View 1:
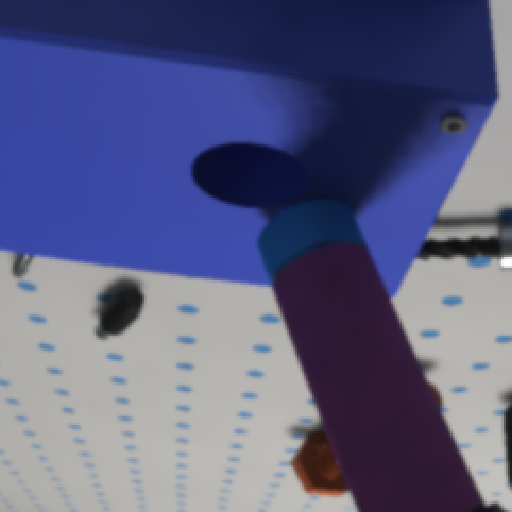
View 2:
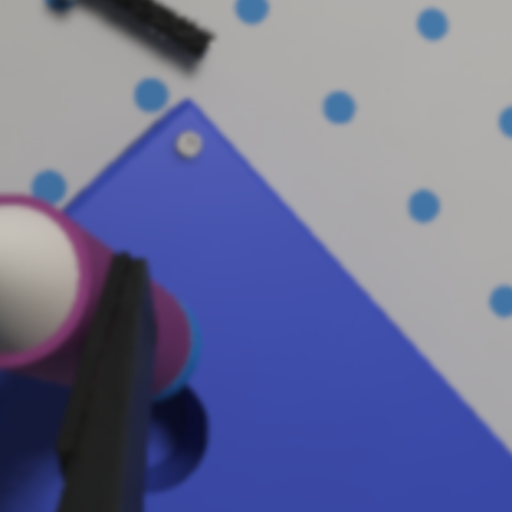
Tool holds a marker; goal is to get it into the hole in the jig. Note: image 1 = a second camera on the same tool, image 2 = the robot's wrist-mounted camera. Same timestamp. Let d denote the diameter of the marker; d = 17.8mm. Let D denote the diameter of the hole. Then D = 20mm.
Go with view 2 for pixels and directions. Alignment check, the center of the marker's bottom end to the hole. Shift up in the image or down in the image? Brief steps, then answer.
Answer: Leading end at x=145, y=345, hole at x=147, y=432
Gap along the axis ≈ 3.0 mm
Pushed straight in, it lands at x=143, y=344
Its miss has a component of 88.5 px up in the image
Scale that way ≈ 6.27 px/mm
Offset = 88.5 / 6.27 = 14.1 mm
Answer: down
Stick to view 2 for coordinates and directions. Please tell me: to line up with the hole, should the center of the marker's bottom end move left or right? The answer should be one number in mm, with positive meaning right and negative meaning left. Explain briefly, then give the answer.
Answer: Leading end at x=145, y=345, hole at x=147, y=432
Gap along the axis ≈ 3.0 mm
Pushed straight in, it lands at x=143, y=344
Its miss has a component of 2.3 px left
Scale that way ≈ 6.27 px/mm
Offset = 2.3 / 6.27 = 0.4 mm
Answer: +0.4
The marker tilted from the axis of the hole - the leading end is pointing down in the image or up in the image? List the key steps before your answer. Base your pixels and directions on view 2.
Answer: Leading end at x=145, y=345
50 mm back along its center line: x=65, y=307
If it were straight, that would be at x=197, y=381
The difference has a component of 75.6 px up in the image
At about 8.37 px/mm, that's 75.6 / 8.37 = 9.0 mm
Its rear end leans asin(9.0 / 50) = 10° that way, so its leading end points down in the image
Answer: down
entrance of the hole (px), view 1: x=249, y=177
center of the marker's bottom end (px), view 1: x=304, y=227
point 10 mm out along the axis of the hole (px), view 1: x=244, y=229
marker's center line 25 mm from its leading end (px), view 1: x=353, y=350
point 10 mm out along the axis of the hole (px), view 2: x=155, y=442
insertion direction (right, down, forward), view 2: [-0.31, -0.10, 0.95]
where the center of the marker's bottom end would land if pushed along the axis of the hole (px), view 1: x=305, y=212
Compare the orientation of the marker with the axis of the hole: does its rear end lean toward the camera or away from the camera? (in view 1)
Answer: toward
